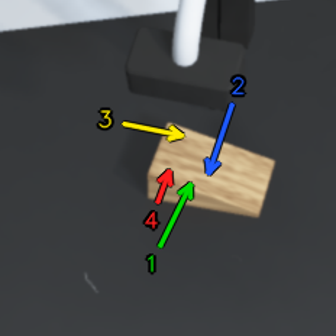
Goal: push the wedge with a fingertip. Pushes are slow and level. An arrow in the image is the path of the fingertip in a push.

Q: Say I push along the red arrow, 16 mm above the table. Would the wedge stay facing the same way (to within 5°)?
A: No.
